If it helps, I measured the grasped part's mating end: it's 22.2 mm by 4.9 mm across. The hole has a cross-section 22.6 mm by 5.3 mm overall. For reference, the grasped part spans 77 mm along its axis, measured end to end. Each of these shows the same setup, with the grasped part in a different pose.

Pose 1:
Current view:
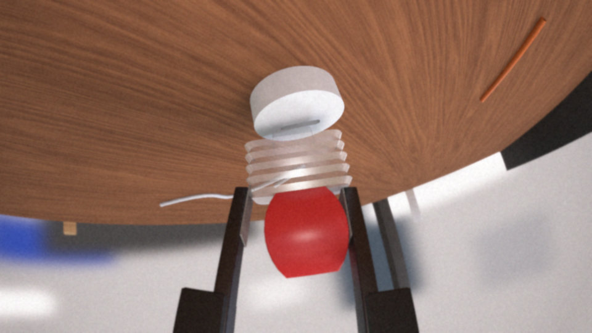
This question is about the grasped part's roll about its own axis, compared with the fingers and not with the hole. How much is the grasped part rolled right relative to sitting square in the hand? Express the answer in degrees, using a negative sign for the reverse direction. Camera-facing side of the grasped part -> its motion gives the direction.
-3.0

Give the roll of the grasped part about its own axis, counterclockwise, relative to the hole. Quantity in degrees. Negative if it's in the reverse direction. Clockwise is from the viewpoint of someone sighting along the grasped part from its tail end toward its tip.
2.9

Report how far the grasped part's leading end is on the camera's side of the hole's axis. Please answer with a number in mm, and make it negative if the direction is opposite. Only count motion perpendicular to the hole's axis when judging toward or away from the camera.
-0.9

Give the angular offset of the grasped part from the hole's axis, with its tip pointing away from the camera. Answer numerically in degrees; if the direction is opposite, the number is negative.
4.0

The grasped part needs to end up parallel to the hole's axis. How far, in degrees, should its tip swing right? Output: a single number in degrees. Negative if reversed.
-5.4

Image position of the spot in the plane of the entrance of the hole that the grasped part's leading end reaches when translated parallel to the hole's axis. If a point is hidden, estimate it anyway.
(291, 128)

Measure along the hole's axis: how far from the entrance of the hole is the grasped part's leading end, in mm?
1.2 mm

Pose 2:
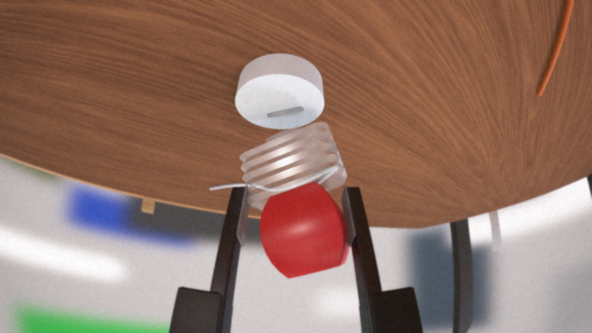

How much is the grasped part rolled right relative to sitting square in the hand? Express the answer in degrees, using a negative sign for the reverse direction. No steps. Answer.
-19.7

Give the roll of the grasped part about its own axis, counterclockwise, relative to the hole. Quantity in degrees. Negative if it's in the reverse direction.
-0.1

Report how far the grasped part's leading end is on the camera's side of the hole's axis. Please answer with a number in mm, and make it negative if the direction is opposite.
-5.9

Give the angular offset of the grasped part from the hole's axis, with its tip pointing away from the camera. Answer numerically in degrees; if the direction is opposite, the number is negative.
4.5

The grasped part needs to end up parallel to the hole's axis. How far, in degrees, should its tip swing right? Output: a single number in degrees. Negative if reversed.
13.3

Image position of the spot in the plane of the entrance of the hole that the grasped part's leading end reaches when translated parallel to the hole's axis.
(283, 117)

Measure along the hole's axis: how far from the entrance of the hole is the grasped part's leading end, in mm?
11.1 mm

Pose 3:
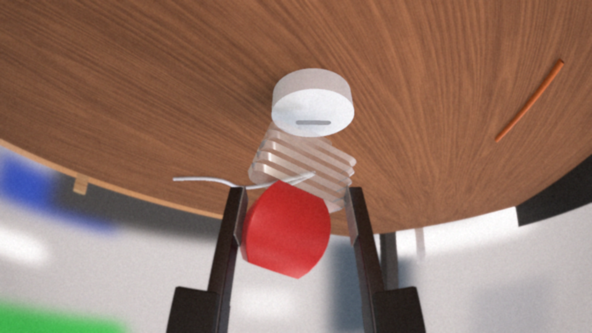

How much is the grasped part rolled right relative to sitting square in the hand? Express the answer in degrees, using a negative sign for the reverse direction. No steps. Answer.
21.0

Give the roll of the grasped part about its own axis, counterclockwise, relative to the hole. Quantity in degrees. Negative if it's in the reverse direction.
-20.4

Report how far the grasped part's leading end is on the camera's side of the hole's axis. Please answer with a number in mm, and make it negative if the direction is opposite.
5.9

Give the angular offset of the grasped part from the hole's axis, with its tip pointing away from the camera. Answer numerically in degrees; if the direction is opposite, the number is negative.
5.8

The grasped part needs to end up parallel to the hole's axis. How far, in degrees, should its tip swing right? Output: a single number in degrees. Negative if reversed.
-17.5

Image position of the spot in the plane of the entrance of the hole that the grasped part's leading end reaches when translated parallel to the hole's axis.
(314, 117)

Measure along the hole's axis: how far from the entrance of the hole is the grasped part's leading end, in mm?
12.5 mm

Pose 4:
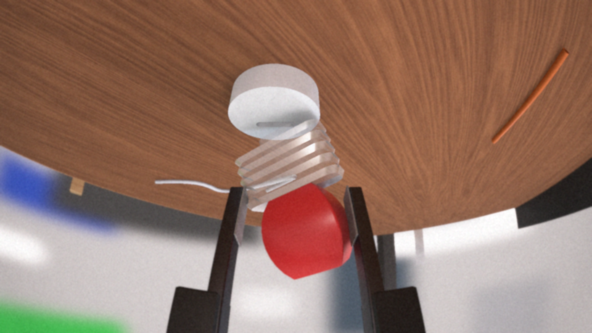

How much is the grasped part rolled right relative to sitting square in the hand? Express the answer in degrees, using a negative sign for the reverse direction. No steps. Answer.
-24.1

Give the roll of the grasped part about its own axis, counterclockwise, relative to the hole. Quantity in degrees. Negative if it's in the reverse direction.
24.3

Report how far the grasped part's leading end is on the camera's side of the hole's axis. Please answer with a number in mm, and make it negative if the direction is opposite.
-2.4

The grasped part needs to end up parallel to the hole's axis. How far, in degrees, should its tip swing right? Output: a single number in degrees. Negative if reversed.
18.6

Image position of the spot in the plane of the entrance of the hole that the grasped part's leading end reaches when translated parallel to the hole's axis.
(275, 126)

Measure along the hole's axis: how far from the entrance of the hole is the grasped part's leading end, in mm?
4.2 mm

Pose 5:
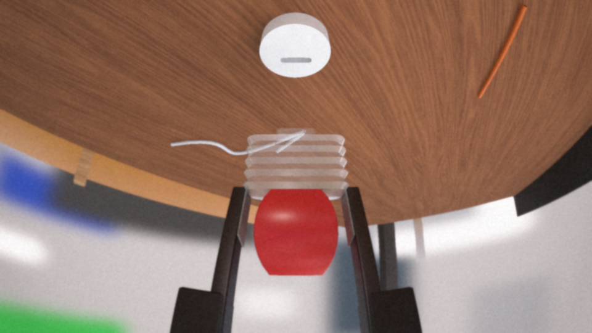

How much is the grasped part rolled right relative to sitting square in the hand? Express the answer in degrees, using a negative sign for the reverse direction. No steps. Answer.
0.0

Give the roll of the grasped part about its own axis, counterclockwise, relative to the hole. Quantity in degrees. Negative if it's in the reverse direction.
0.0

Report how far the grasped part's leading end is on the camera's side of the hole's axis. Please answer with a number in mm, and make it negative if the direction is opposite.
0.0

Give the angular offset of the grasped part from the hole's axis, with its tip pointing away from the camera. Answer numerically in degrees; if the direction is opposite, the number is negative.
0.0

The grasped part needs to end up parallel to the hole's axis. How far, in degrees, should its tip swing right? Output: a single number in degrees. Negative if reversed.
0.0

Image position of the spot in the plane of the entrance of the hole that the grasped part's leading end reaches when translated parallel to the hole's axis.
(296, 60)

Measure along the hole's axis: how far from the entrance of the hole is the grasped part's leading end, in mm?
60.3 mm

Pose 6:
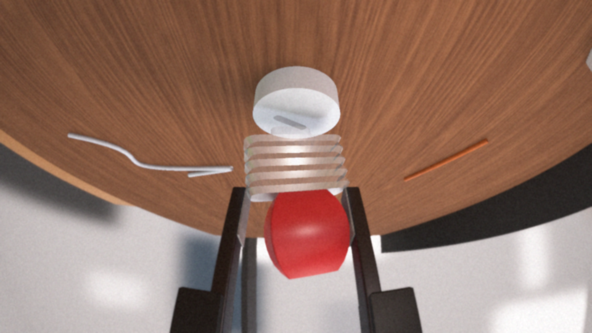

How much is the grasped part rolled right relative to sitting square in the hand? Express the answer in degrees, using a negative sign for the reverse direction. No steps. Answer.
13.4

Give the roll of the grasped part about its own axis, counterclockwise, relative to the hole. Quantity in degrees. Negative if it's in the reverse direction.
23.3

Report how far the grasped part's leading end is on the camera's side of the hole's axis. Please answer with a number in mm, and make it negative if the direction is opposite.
4.9

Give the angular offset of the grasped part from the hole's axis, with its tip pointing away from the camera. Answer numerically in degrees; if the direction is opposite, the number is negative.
-4.5

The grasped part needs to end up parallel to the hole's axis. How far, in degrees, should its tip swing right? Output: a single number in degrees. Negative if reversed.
7.0

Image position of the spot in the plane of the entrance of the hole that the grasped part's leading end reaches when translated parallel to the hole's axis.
(290, 118)

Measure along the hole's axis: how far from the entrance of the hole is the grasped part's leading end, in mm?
7.0 mm

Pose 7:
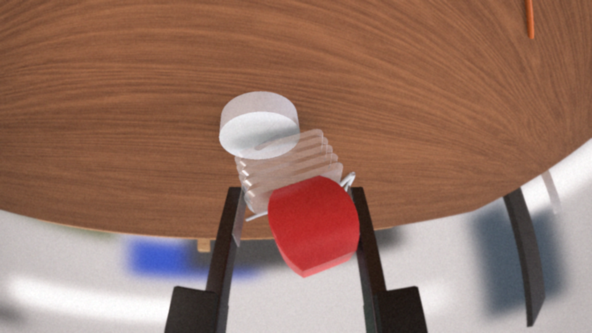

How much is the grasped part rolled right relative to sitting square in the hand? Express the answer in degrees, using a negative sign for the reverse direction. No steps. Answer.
-2.6

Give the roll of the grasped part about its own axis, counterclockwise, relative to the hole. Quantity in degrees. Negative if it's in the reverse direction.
-35.5

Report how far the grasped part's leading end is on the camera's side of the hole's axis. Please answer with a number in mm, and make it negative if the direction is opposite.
5.7

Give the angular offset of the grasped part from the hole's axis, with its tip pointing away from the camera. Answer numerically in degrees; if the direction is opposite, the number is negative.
10.0

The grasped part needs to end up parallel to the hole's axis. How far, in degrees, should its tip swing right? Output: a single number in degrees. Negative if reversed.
12.3

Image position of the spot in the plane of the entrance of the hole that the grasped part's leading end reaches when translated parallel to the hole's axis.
(275, 136)

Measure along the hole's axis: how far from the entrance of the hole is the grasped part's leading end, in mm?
3.7 mm
